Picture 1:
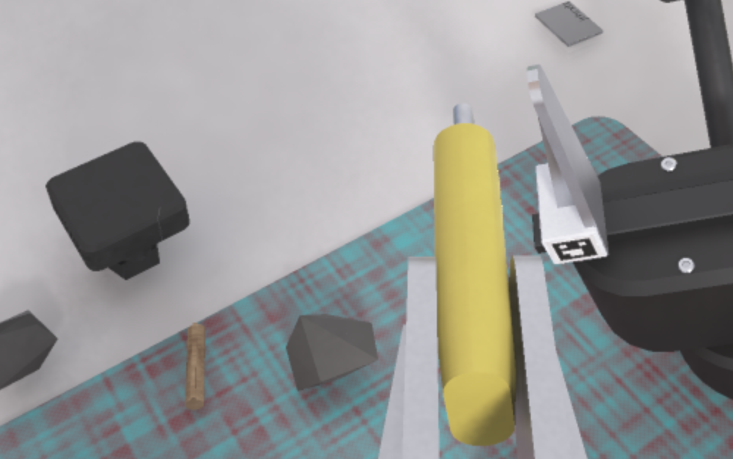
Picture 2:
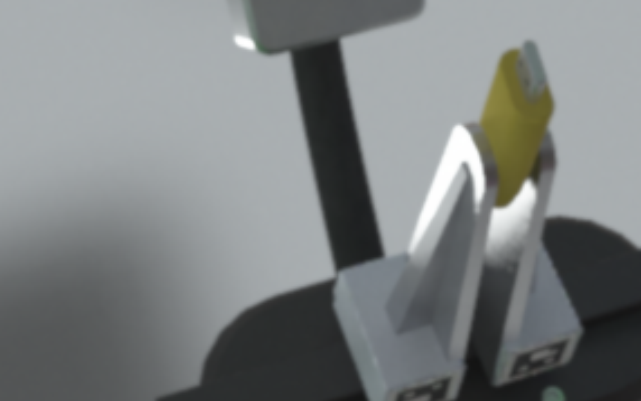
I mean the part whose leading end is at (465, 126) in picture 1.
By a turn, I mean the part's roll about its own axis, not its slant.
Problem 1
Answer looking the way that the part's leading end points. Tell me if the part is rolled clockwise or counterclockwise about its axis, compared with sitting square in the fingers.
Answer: Counterclockwise

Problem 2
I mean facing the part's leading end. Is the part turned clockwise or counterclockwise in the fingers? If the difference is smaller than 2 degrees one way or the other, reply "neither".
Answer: Clockwise

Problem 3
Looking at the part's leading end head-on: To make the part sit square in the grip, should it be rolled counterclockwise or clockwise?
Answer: Counterclockwise
